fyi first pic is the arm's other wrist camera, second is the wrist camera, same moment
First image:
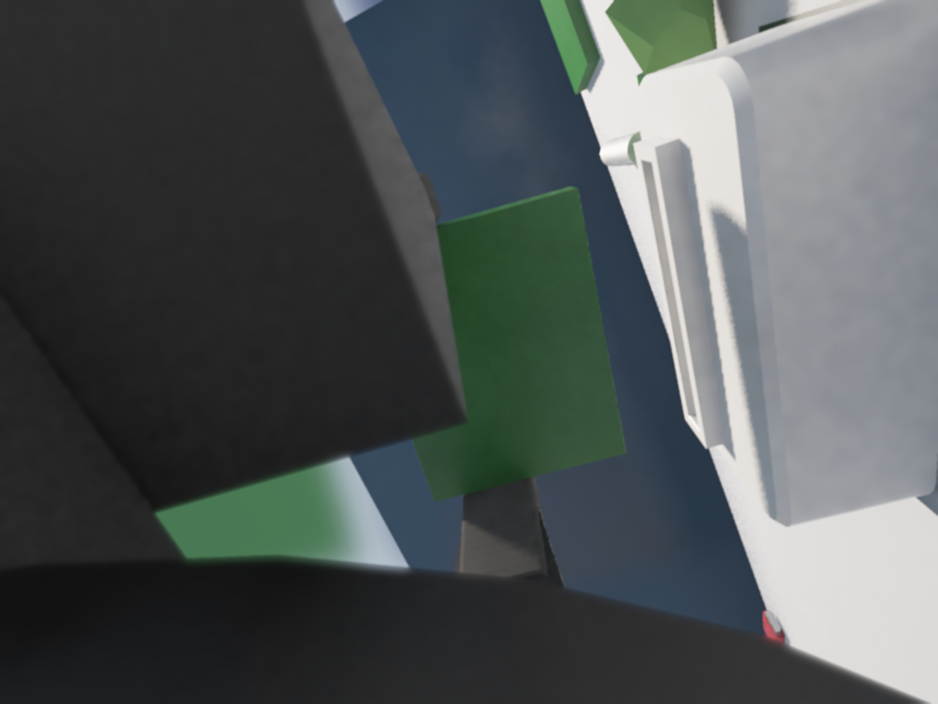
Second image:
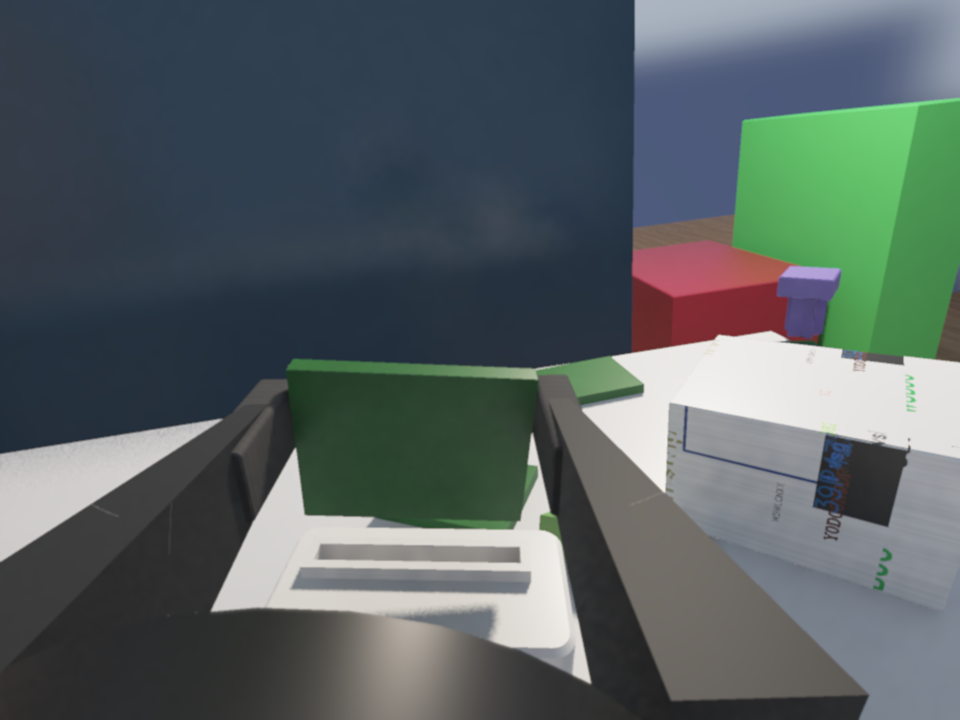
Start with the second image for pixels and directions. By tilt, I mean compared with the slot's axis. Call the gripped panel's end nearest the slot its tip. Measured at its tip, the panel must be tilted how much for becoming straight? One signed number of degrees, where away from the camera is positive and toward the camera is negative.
-4.4°

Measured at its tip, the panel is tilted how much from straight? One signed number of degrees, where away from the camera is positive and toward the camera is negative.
+4.4°

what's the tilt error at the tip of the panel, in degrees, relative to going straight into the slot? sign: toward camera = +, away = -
-4.4°

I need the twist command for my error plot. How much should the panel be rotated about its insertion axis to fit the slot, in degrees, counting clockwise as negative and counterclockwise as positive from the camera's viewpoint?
-3.1°

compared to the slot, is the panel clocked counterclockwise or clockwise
counterclockwise

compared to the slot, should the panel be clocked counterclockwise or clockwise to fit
clockwise

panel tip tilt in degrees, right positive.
-3.1

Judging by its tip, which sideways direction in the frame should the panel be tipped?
Right
